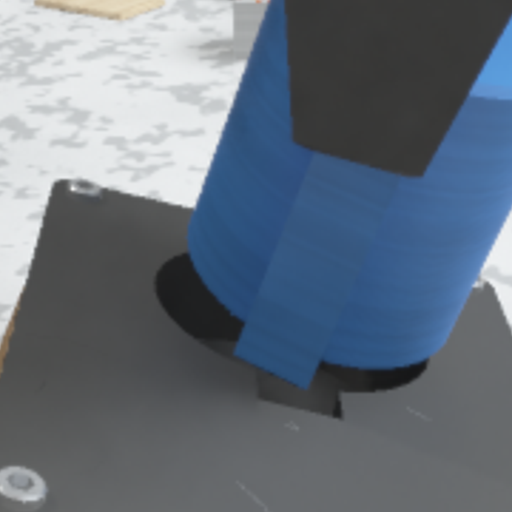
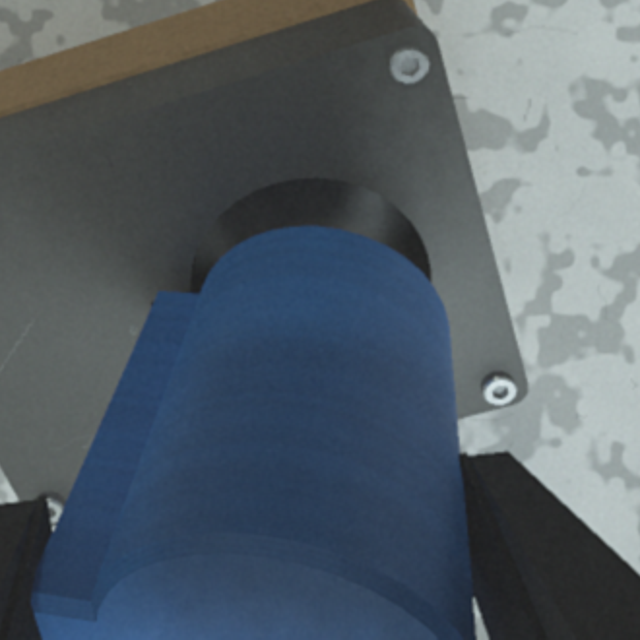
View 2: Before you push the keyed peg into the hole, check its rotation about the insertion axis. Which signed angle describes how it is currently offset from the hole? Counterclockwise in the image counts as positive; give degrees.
-15°
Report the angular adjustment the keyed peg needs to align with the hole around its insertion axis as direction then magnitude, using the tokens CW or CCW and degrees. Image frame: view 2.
CCW 15
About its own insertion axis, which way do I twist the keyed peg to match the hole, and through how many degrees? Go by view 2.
Counterclockwise, through 15 degrees.
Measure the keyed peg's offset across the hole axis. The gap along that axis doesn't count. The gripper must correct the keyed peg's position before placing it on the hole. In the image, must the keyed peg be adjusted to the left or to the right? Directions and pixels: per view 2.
To the left
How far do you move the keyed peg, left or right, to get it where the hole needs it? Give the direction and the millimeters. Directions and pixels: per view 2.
1.1 mm left
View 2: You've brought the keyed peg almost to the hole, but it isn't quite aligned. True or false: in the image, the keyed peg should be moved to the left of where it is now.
True
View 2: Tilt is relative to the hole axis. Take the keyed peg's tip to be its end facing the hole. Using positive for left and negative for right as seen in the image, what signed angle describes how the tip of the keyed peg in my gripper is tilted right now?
-11°
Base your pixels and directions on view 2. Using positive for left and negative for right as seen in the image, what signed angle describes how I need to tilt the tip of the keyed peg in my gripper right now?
11°
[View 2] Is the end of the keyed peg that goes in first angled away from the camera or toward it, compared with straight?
toward
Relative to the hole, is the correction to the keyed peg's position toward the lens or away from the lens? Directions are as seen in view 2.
Toward the lens
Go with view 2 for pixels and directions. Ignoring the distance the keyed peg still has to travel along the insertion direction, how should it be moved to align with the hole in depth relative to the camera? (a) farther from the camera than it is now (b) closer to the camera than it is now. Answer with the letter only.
b
